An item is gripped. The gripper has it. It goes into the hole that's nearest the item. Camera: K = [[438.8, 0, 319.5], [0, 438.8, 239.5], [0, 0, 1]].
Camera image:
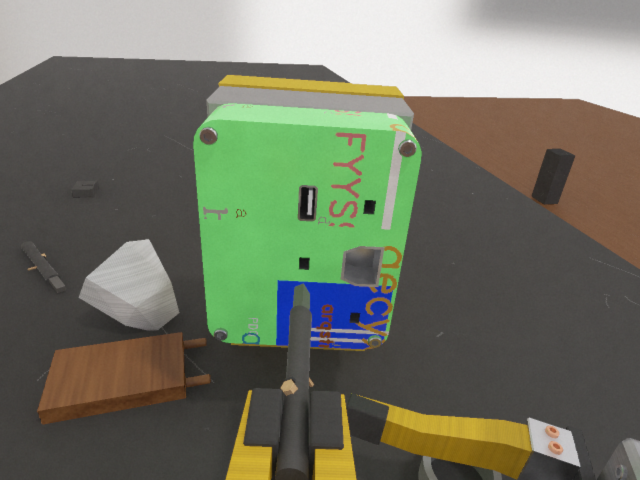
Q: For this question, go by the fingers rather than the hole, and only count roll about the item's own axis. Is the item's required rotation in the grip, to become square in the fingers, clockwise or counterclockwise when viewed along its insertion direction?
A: Clockwise

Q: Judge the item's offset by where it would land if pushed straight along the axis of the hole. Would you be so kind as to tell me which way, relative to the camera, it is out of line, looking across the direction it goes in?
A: Away from the camera

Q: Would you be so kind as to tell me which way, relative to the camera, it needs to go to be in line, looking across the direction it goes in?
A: Toward the camera

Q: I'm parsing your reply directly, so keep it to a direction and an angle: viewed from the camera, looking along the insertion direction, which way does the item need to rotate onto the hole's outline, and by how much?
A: clockwise 29°
